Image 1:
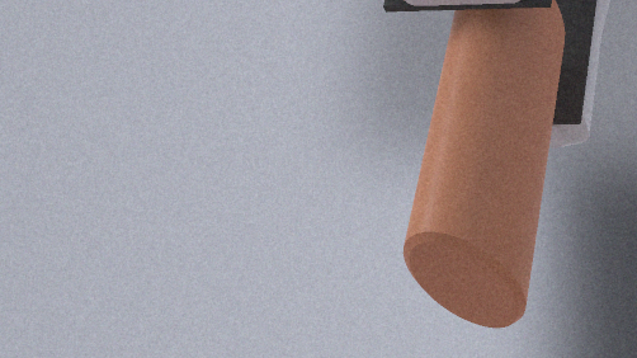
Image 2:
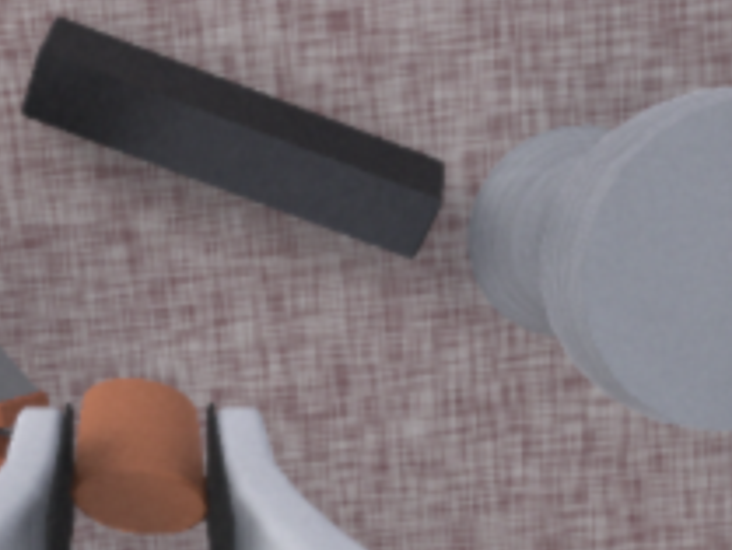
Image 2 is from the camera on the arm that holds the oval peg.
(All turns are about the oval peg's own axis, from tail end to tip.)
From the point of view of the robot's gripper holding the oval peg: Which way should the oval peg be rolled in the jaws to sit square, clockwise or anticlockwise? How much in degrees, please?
anticlockwise, 9.3°
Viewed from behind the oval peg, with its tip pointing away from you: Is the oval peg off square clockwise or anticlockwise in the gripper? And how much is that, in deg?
clockwise, 9.3°
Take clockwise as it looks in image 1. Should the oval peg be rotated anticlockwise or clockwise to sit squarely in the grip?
clockwise
